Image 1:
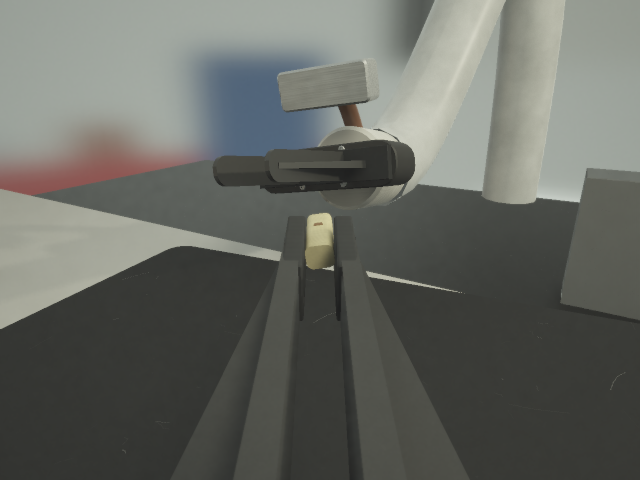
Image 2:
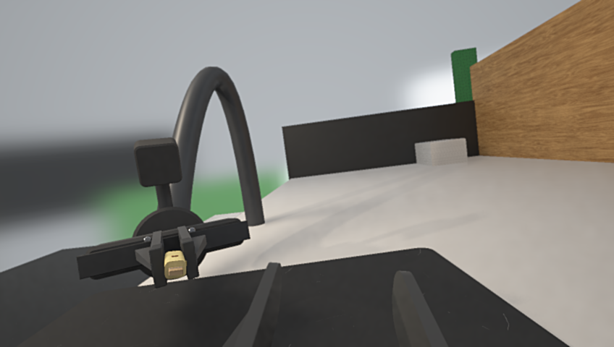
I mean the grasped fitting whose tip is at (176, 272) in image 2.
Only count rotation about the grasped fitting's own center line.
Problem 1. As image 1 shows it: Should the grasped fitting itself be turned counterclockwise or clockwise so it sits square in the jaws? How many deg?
Clockwise, 8 degrees

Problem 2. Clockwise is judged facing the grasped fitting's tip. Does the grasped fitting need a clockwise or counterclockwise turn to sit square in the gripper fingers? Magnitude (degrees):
Counterclockwise, 8 degrees

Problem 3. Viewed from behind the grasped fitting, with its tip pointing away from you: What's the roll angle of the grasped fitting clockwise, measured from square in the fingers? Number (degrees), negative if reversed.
-8
